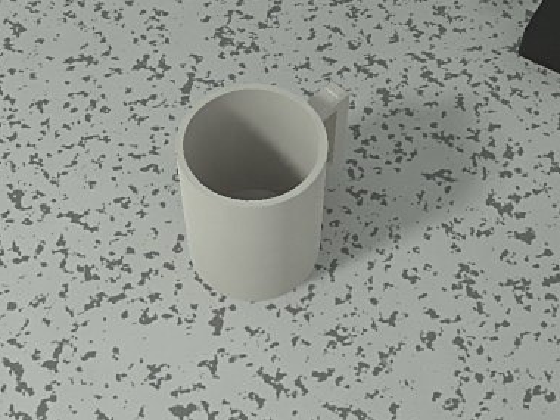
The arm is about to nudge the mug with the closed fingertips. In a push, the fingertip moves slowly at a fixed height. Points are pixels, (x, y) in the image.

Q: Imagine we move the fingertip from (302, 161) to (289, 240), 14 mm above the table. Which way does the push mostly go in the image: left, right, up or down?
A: down

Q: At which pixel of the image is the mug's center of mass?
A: (262, 195)

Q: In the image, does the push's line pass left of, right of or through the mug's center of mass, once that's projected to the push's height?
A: Right of it

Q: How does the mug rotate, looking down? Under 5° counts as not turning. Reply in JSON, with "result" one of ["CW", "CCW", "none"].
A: {"result": "CW"}
